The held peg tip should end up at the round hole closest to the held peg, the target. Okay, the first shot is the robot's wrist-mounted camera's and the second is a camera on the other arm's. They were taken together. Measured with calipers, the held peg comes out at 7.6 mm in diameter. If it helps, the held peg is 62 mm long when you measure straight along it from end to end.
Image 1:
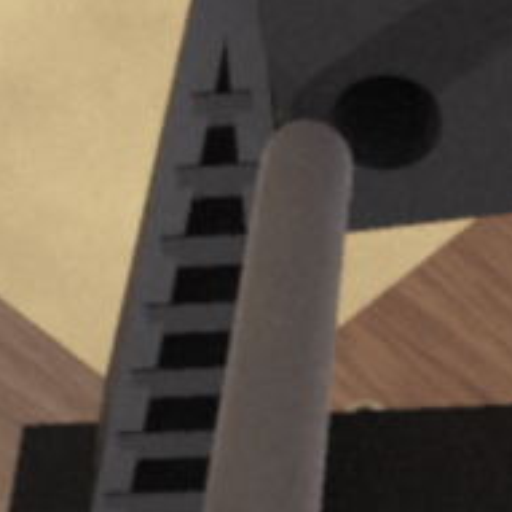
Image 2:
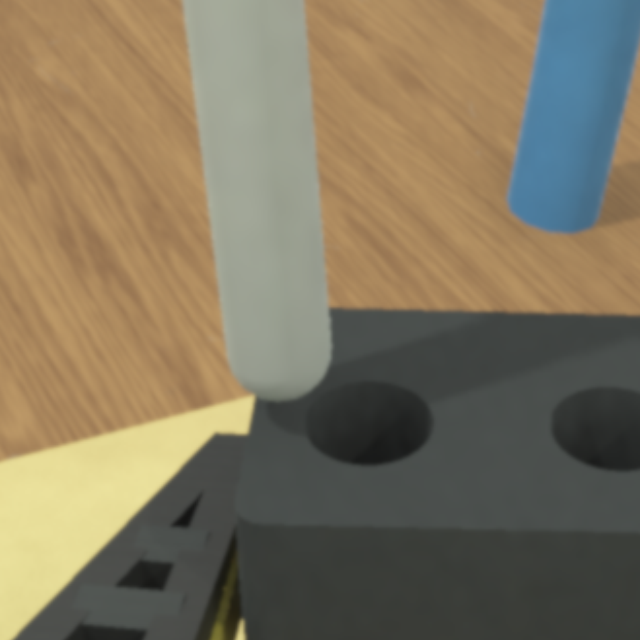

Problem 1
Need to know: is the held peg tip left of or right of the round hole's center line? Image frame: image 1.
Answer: left

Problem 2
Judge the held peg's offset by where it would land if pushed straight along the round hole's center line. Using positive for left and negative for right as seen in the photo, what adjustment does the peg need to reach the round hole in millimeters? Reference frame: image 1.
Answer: -6.4 mm
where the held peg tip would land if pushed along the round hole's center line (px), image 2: x=284, y=414
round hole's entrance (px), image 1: x=385, y=123
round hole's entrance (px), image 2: x=369, y=422

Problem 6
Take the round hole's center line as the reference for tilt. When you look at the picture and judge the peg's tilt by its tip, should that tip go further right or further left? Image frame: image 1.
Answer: The tip should go further left.

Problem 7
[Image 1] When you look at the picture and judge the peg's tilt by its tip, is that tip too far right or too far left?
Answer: The tip is too far right.
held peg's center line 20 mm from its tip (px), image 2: x=259, y=153
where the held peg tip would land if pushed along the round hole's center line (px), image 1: x=310, y=126
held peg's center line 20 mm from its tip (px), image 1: x=291, y=284
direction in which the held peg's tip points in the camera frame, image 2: [0.02, 0.86, 0.50]
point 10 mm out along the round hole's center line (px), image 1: x=386, y=190
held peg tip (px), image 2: x=283, y=389

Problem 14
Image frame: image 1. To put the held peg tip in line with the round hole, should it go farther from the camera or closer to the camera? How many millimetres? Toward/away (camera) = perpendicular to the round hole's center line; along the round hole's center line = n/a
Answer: 0.4 mm closer

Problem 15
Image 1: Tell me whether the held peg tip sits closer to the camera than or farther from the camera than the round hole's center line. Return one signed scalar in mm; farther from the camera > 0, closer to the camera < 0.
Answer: 0.4
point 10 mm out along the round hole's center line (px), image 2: x=368, y=313
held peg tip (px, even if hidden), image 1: x=309, y=141

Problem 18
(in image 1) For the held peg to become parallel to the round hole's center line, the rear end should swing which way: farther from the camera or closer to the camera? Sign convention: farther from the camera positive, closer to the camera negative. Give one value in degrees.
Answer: 0

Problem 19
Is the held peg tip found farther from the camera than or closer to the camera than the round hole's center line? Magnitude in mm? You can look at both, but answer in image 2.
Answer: 1.3 mm farther
